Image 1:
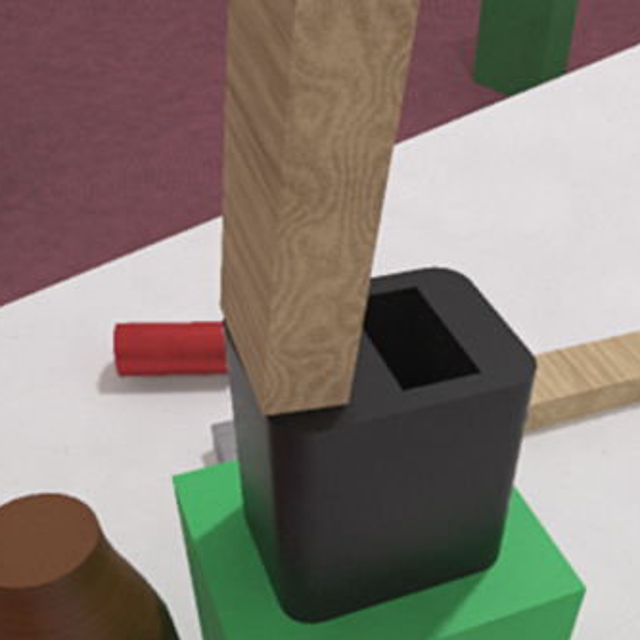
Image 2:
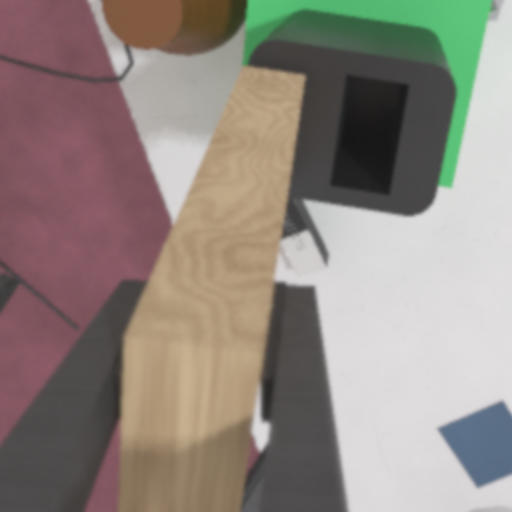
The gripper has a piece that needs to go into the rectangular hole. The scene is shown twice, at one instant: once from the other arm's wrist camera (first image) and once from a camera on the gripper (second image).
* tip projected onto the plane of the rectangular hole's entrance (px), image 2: (268, 122)
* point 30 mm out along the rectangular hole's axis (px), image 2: (363, 175)
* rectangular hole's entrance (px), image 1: (409, 335)
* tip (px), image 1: (281, 353)
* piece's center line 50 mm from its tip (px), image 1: (303, 126)
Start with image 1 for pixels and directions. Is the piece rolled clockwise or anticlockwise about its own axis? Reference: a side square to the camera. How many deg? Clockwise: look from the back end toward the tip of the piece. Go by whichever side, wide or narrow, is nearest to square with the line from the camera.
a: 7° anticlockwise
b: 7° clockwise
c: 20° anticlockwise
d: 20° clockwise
c
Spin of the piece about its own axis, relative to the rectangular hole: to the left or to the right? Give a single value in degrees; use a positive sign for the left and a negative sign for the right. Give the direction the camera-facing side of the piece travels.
1
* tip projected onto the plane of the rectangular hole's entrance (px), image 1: (282, 364)
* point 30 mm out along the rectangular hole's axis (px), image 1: (418, 212)
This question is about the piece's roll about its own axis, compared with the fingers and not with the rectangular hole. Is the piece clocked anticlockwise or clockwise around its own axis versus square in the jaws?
clockwise
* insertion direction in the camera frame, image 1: [-0.06, 0.72, 0.70]
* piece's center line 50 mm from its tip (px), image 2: (243, 217)
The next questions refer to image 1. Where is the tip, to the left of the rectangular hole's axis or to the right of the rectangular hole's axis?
left
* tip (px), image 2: (267, 125)
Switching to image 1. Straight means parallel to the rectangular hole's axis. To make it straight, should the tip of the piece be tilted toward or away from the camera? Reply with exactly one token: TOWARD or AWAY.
TOWARD
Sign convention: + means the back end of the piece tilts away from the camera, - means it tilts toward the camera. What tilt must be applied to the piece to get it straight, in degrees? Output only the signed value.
+3
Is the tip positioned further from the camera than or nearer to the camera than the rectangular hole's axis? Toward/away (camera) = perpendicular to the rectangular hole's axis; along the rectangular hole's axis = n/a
nearer
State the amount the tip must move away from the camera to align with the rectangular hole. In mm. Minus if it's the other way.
11.3
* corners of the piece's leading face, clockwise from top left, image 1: (219, 306), (298, 298), (348, 403), (262, 415)
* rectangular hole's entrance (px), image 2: (368, 136)
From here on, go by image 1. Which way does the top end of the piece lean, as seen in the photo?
Right
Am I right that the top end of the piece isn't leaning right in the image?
No
